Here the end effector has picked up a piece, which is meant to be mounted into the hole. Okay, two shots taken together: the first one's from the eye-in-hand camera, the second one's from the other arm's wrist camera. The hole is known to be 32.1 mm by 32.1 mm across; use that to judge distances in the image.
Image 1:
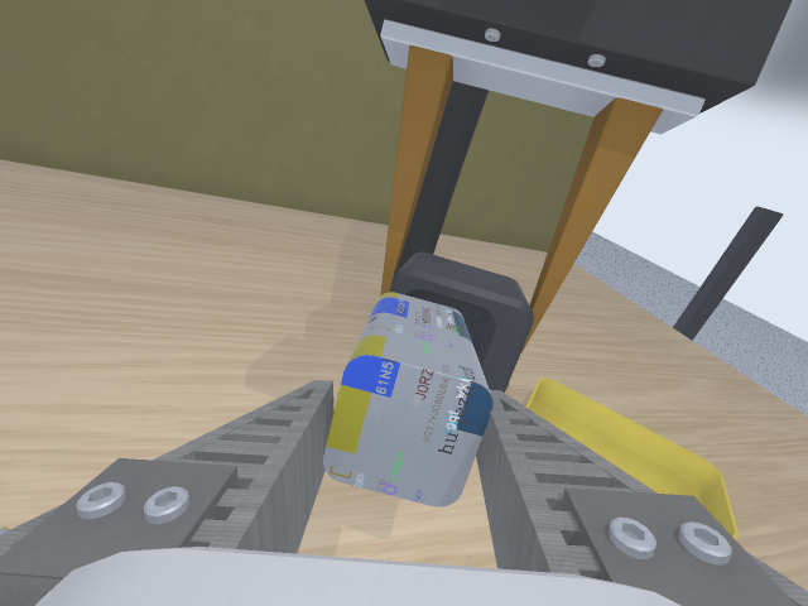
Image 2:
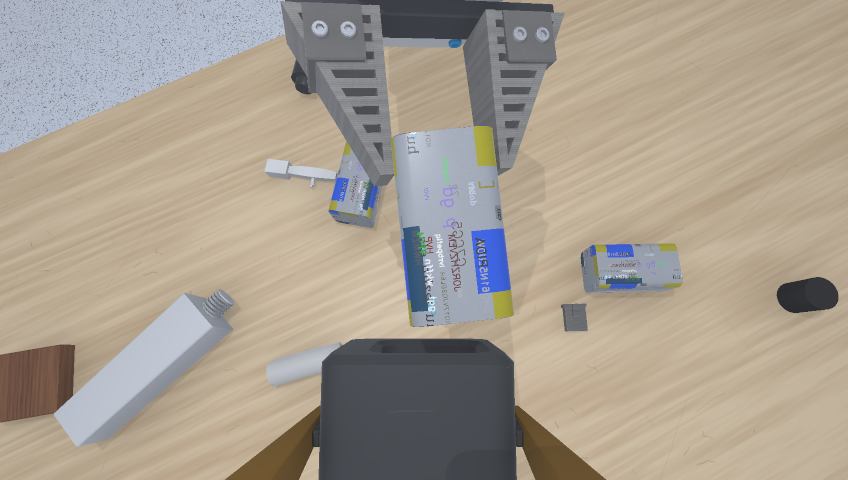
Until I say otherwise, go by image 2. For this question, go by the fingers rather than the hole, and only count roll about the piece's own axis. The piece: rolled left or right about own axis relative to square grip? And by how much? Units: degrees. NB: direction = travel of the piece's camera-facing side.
13 degrees left
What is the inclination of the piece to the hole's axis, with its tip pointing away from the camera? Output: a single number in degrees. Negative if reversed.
4
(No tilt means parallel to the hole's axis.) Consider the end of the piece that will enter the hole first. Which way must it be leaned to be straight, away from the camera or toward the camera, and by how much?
Toward the camera, 4°
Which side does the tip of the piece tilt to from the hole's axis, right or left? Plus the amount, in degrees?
6 degrees right
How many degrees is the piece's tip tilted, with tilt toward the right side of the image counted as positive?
6°
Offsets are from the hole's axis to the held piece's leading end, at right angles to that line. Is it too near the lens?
Yes
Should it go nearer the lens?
No
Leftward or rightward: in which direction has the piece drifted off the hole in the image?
Rightward
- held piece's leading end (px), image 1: x=412, y=341
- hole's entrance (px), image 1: x=438, y=342
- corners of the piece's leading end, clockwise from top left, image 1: x=380, y=288, x=467, y=311, x=442, y=390, x=360, y=368
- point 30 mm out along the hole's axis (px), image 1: x=430, y=381
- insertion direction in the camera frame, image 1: [0.17, -0.29, 0.94]
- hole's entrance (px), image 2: x=429, y=345
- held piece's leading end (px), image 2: x=458, y=316
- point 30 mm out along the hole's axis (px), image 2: x=429, y=250
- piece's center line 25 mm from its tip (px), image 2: x=450, y=237
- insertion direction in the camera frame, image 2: [0.00, 0.99, -0.13]
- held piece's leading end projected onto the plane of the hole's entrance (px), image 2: x=459, y=345
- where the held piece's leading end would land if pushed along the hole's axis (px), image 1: x=415, y=331
